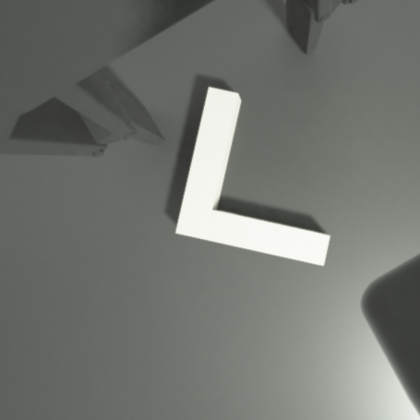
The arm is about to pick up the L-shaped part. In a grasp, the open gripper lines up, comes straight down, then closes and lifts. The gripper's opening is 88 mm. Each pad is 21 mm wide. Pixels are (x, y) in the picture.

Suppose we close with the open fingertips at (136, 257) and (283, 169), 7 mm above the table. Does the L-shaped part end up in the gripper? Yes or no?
Yes
